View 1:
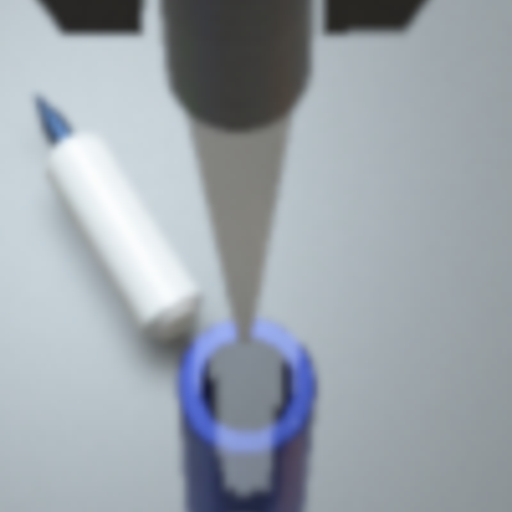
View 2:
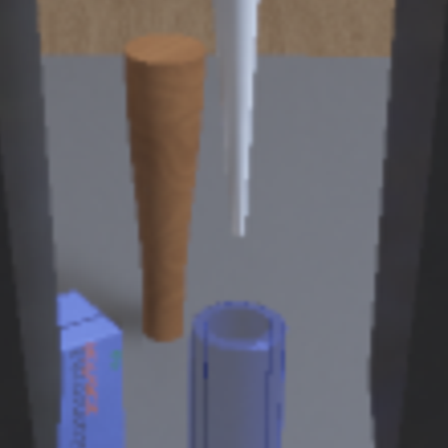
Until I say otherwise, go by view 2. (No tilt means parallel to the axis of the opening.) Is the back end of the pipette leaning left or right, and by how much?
Left, 2°

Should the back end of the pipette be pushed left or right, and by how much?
Right, 2°

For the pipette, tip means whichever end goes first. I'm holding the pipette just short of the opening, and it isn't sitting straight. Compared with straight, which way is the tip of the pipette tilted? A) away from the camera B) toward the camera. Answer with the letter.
B
